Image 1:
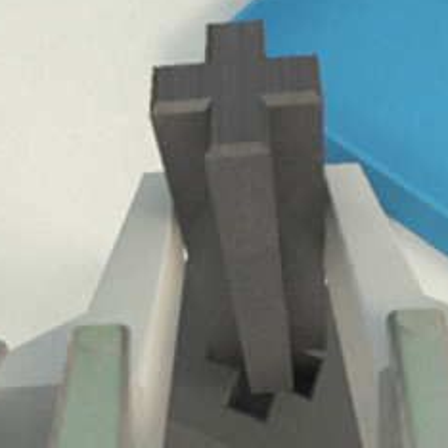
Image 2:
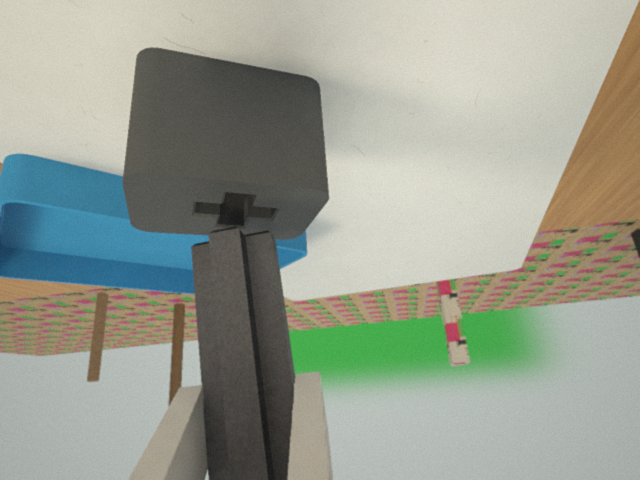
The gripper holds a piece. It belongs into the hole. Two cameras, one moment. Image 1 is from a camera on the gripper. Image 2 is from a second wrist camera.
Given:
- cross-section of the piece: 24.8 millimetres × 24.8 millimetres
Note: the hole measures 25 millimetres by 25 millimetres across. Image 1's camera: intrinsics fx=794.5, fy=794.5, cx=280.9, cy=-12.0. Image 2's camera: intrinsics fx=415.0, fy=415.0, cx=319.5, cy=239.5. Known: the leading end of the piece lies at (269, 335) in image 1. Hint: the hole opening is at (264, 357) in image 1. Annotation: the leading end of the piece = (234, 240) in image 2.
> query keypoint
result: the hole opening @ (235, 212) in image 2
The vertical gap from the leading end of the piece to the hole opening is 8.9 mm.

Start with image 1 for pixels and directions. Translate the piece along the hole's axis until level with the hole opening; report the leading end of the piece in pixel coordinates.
(268, 349)
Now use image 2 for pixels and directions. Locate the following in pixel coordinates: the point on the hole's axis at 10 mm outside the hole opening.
(235, 241)
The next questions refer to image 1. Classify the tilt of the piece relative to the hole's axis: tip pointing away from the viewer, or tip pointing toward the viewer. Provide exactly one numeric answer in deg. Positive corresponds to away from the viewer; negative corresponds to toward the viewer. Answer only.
-2
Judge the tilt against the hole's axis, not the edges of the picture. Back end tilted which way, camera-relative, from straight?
Away from the camera.
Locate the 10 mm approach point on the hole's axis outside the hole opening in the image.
(266, 341)
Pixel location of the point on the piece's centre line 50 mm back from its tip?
(254, 224)
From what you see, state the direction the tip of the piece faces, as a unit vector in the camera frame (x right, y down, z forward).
[0.04, 0.71, 0.70]
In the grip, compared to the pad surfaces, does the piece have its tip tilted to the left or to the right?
right
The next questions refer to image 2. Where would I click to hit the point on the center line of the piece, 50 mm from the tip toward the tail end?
(253, 408)
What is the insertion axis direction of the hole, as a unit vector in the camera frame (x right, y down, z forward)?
[-0.07, -0.93, 0.35]
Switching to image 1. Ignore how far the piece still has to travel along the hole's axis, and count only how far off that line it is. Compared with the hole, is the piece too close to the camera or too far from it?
Too far
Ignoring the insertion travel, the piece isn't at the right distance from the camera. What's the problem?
It's too far from the camera.
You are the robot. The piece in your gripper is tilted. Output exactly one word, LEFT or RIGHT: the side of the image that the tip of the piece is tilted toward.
RIGHT
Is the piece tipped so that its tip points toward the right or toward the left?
Its tip points toward the right.
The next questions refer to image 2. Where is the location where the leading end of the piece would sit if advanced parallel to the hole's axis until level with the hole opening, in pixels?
(234, 214)
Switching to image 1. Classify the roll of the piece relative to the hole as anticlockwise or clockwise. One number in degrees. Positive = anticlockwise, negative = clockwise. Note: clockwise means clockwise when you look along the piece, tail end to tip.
23
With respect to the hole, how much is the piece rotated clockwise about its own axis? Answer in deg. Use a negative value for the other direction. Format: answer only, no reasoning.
-23
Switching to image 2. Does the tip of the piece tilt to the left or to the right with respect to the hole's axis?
left
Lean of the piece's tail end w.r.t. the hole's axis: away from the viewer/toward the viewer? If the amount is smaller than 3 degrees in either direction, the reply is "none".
none
